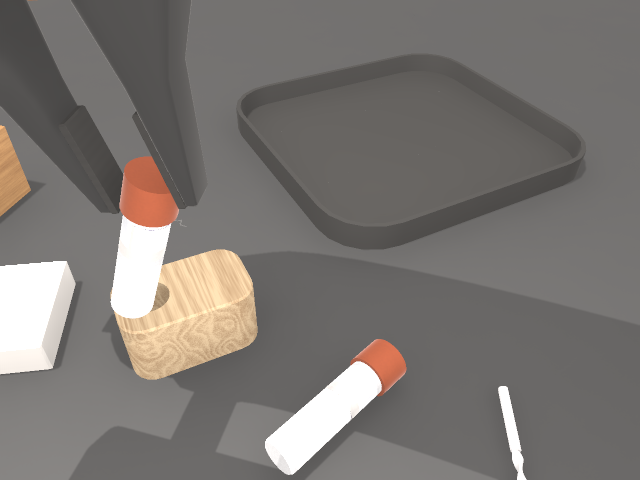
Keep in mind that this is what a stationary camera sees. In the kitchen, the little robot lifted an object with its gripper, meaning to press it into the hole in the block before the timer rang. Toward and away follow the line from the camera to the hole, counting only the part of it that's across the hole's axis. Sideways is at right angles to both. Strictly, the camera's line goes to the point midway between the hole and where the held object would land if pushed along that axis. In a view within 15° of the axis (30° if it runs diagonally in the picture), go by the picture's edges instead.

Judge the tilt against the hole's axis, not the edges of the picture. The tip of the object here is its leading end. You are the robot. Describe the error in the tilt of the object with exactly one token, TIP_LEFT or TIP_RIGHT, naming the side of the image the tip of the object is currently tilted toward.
TIP_LEFT
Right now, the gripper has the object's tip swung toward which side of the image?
Left
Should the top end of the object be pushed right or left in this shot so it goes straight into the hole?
Left.
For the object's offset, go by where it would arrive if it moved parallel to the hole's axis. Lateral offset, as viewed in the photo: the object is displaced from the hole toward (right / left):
Left
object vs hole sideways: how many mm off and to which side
6.1 mm, left
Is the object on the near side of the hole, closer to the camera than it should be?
Yes
